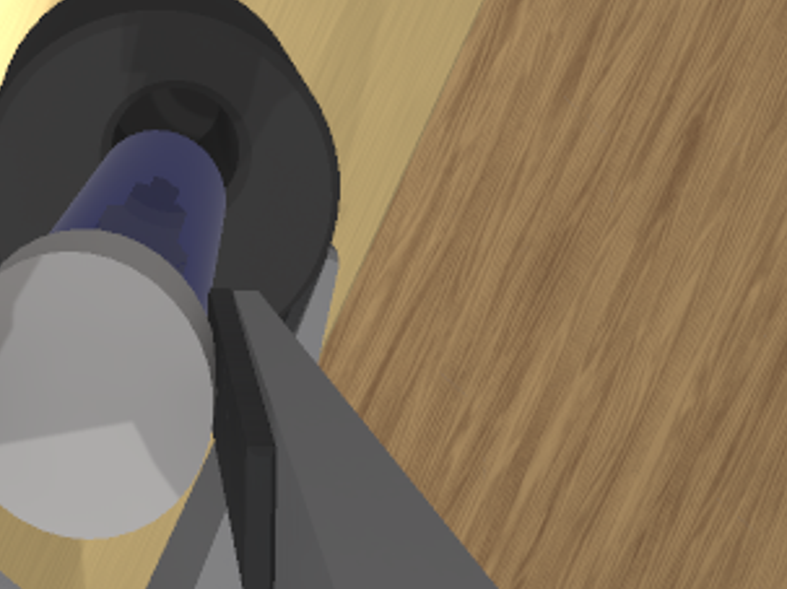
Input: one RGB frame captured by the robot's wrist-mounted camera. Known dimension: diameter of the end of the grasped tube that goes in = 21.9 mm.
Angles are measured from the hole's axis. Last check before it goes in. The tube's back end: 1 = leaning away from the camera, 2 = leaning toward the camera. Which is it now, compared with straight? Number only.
2
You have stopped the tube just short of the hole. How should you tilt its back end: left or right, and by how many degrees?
Right, 7.7°
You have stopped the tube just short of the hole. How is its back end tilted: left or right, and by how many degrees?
Left, 7.7°
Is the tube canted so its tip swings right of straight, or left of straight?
Right
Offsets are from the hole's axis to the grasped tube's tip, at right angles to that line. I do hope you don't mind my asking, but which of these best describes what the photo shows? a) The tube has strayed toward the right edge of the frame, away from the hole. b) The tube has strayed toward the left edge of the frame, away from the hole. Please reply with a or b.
b
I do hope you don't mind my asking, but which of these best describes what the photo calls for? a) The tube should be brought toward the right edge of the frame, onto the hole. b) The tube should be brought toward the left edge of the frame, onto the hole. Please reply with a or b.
a
